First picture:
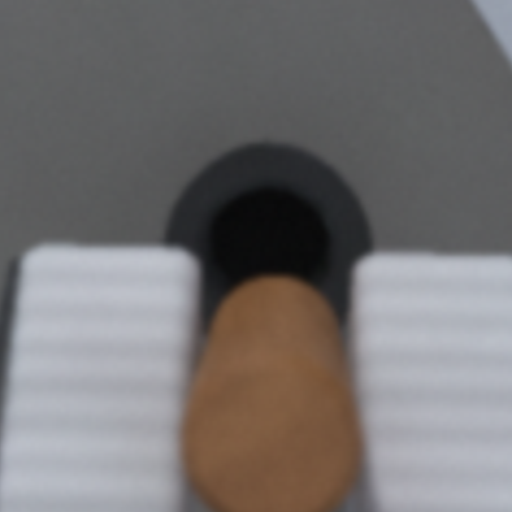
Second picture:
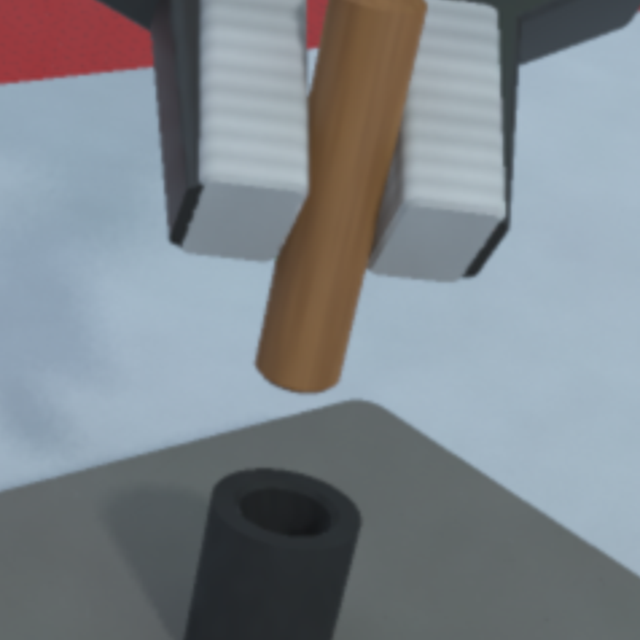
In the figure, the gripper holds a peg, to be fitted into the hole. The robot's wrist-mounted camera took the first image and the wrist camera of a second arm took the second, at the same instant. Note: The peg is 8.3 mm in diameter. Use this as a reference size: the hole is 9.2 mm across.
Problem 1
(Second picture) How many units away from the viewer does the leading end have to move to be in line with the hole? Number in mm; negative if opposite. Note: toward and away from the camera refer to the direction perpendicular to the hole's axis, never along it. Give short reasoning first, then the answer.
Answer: Leading end at [296, 376], hole at [286, 507]
Gap along the axis ≈ 11.7 mm
Pushed straight in, it lands at [273, 482]
Its miss has a component of 22.3 px away from the viewer
Scale that way ≈ 5.03 px/mm
Offset = 22.3 / 5.03 = 4.4 mm
Final answer: -4.4
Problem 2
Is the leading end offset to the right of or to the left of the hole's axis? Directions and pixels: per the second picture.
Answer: left
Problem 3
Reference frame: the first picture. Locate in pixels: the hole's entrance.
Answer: [268, 252]
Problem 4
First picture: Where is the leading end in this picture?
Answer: [275, 340]
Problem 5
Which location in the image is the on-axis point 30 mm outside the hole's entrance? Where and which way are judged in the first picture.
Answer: [265, 296]
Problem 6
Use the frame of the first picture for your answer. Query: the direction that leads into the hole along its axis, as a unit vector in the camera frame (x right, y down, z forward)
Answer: [0.04, -0.01, 1.00]
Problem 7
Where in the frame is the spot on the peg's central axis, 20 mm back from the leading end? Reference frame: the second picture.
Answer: [340, 173]
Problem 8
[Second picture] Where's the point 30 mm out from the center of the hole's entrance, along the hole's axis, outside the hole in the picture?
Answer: [352, 213]
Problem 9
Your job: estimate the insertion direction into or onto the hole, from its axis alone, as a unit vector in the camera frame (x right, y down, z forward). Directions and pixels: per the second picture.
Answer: [-0.17, 0.78, 0.60]
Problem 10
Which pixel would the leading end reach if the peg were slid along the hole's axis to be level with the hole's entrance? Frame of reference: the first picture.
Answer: [275, 319]
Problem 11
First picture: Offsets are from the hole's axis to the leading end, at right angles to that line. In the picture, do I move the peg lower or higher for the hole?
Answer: Move it higher in the picture.
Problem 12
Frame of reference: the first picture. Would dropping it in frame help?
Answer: No
